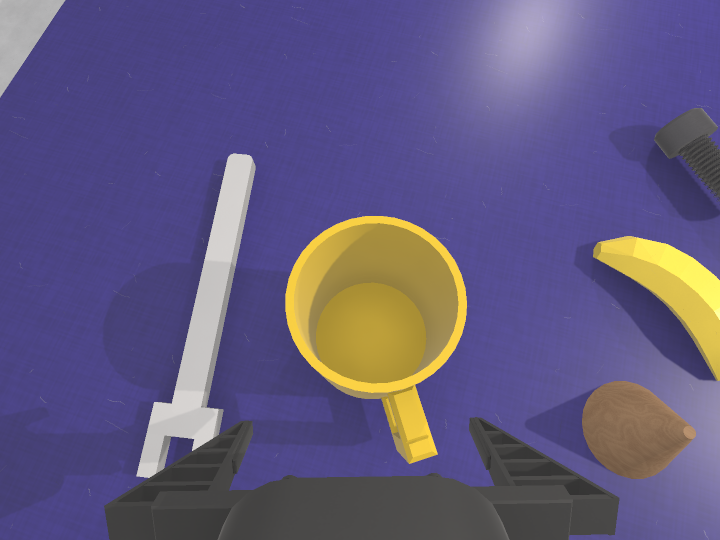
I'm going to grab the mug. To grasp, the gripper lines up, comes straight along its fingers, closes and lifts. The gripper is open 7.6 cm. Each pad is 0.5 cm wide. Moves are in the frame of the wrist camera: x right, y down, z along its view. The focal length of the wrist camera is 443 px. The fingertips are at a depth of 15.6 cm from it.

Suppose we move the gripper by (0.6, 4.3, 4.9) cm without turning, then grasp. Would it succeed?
No

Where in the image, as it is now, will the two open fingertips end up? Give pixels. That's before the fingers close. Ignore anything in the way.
(292, 481) and (456, 479)

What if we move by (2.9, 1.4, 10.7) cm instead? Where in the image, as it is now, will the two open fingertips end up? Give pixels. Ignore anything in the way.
(345, 386) and (473, 384)

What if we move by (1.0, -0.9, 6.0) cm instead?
(302, 365) and (458, 363)

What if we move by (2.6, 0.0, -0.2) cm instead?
(326, 429) and (545, 425)

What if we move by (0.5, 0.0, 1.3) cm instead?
(275, 414) and (474, 411)
